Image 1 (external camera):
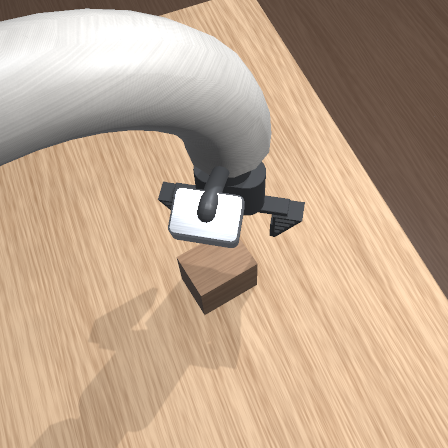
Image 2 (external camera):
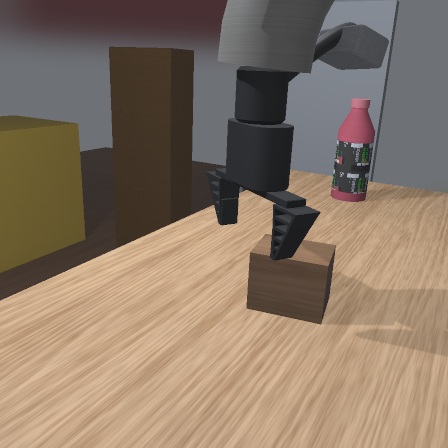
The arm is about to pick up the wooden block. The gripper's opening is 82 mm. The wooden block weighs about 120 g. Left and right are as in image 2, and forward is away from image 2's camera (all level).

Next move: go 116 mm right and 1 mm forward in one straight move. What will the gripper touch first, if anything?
Nothing
